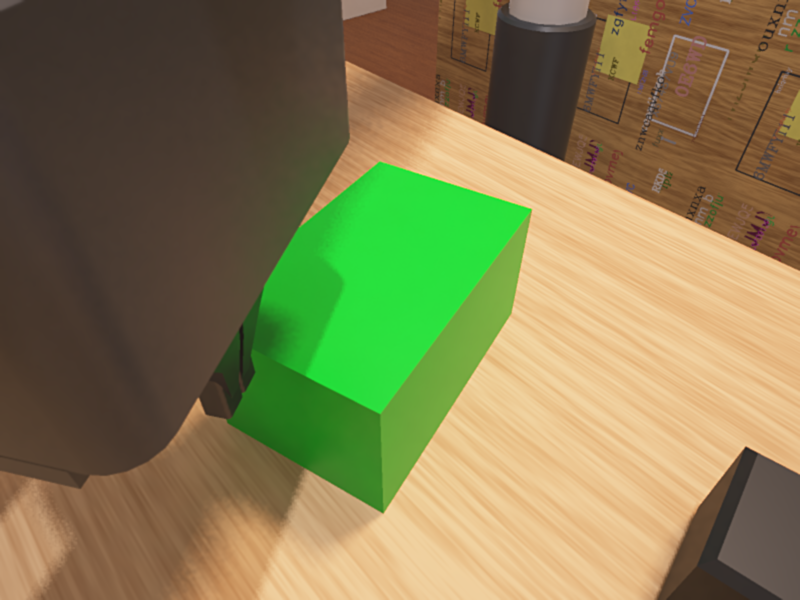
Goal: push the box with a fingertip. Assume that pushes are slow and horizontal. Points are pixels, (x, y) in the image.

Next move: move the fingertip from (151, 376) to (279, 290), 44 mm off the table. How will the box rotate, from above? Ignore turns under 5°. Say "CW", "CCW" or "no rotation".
CW
